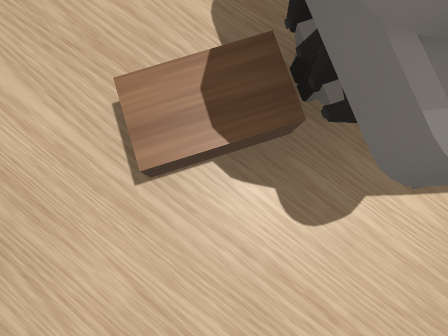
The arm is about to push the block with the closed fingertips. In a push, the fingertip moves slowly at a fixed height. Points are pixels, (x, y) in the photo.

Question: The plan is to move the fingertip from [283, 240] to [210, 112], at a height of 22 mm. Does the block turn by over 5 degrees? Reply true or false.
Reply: false
